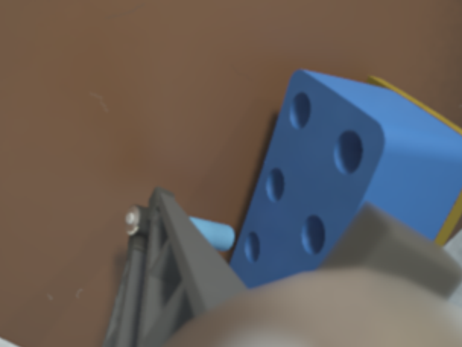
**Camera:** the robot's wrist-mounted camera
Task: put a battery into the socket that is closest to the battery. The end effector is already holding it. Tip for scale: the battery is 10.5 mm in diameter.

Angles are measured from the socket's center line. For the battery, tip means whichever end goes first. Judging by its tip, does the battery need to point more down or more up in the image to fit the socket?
up
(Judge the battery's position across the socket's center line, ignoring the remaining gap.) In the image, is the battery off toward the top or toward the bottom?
Top
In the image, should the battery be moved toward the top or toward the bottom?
Bottom
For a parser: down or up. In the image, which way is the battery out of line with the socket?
up
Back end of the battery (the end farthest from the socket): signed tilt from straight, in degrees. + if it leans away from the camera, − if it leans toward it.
-18°
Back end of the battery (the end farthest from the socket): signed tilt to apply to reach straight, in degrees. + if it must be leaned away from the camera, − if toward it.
18°
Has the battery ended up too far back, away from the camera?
Yes
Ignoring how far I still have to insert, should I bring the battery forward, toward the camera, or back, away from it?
I should bring it forward.
